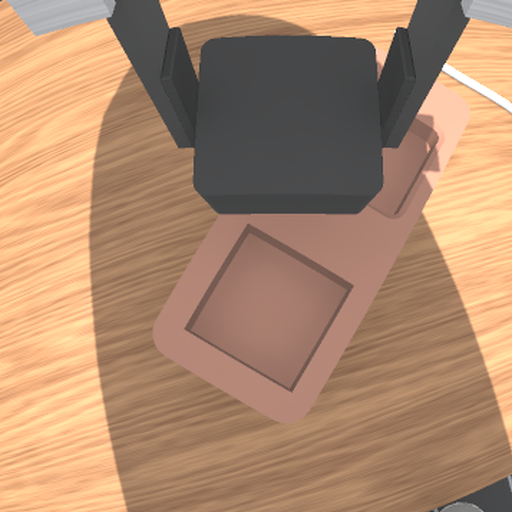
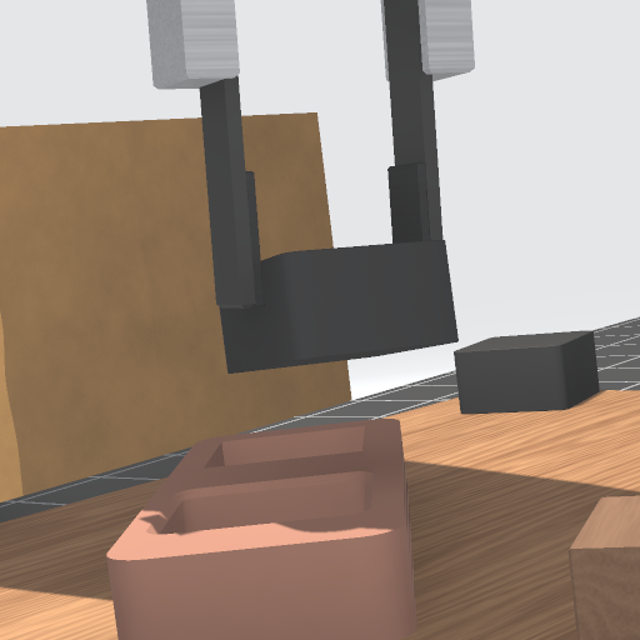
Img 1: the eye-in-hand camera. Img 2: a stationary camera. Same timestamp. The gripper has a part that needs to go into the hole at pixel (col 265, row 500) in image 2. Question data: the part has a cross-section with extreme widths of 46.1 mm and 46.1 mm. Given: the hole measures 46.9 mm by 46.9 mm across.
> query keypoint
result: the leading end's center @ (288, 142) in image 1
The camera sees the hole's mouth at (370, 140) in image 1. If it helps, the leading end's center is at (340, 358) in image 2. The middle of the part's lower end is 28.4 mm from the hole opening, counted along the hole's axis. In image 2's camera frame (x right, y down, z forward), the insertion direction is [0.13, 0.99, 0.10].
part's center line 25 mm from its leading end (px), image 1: (288, 108)
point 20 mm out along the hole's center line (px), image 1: (384, 115)
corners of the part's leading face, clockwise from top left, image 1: (216, 81), (360, 81), (364, 215), (211, 215)
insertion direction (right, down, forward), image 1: [-0.05, -0.01, 1.00]
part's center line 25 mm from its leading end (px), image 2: (327, 261)
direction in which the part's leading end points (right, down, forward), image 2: [0.13, 0.99, -0.03]
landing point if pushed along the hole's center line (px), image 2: (353, 466)
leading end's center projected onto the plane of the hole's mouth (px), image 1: (284, 176)

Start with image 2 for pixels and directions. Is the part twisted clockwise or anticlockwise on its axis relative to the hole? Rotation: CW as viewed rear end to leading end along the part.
anticlockwise

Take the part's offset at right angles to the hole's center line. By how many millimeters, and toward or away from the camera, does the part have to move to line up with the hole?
30.5 mm toward the camera.

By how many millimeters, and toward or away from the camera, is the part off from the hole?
30.5 mm away from the camera.

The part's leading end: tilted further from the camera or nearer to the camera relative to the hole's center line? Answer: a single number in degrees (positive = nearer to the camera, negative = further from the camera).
7.5

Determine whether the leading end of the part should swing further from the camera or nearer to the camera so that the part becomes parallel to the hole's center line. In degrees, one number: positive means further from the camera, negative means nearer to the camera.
7.5
